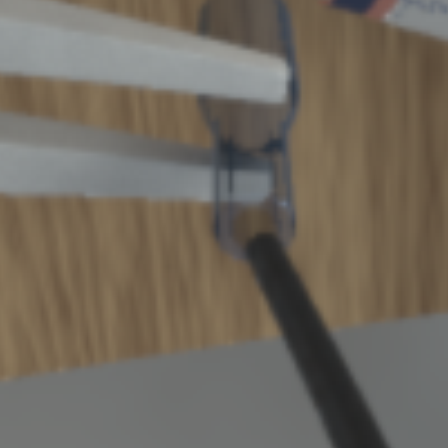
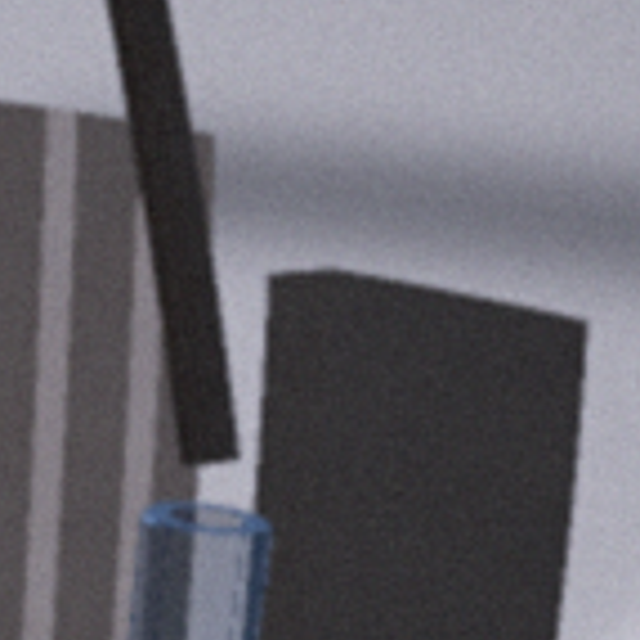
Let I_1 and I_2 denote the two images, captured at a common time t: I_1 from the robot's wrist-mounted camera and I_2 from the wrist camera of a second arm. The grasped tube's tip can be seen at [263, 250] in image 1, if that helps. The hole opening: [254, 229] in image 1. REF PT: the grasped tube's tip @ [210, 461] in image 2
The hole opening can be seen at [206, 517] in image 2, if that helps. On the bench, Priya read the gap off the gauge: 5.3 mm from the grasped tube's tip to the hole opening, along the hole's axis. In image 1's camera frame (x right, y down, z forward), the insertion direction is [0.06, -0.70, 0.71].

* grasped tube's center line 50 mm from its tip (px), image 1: [342, 408]
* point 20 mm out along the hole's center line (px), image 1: [257, 302]
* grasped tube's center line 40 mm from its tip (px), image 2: [147, 57]
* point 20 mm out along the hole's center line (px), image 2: [225, 313]
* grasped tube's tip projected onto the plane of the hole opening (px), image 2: [205, 513]
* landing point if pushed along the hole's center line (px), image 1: [262, 232]
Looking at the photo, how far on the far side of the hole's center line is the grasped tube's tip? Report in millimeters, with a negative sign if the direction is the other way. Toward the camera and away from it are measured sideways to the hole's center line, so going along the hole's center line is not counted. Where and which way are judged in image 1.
0.5
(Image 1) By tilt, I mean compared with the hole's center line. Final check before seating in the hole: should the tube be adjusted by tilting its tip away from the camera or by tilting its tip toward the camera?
It should be adjusted by tilting its tip 9° toward the camera.
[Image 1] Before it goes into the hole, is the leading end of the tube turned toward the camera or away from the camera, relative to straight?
away
